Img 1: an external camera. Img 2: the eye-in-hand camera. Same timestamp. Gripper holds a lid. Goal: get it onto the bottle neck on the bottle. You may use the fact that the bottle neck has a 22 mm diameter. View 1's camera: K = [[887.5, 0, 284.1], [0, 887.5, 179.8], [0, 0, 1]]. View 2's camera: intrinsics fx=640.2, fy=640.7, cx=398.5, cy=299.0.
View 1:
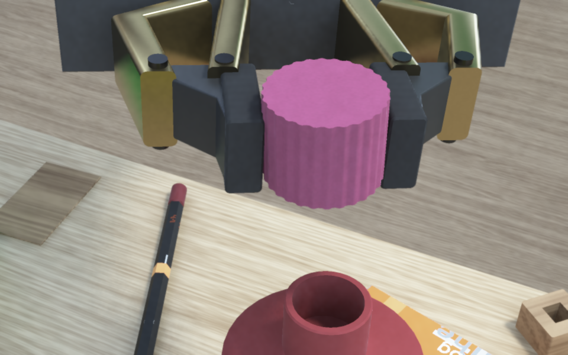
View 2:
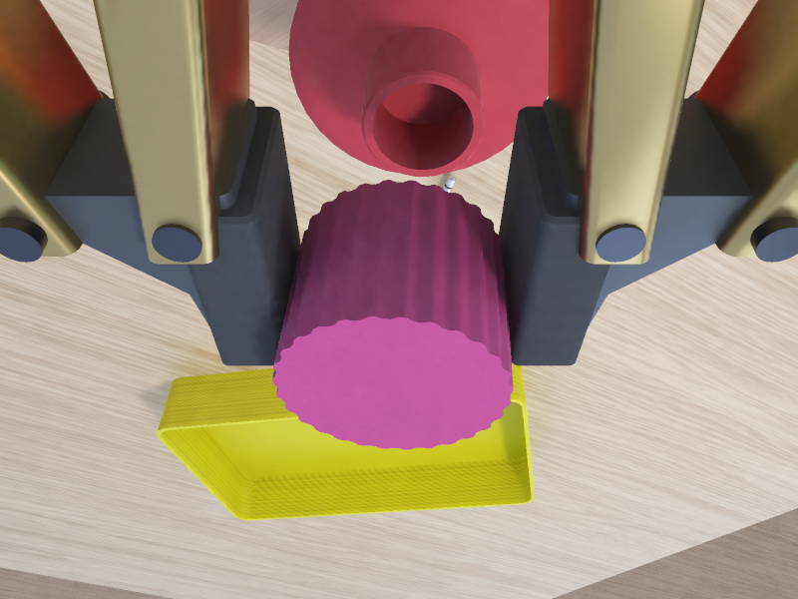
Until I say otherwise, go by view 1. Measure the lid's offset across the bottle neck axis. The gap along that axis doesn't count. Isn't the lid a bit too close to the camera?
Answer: No
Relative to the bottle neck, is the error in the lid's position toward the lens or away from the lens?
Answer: Away from the lens
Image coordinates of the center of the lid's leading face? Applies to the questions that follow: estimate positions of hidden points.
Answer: (322, 170)
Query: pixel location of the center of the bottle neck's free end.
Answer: (328, 300)
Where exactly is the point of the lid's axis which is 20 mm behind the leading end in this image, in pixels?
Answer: (325, 95)
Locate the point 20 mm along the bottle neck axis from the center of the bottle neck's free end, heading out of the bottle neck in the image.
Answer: (334, 239)
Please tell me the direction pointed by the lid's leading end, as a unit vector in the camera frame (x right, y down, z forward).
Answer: [0.00, 0.79, 0.62]
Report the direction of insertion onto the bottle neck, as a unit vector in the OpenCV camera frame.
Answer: [-0.03, 0.79, 0.61]
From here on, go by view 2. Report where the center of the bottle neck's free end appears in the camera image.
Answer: (422, 129)
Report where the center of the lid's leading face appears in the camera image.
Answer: (402, 259)
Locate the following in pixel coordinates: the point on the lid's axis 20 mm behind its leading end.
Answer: (392, 384)
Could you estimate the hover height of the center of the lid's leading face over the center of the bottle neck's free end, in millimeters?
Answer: 37.1 mm
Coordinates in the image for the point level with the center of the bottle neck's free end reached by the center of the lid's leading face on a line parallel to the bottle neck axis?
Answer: (406, 106)
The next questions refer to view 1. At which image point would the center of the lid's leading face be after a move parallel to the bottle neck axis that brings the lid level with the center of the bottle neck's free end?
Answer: (313, 288)
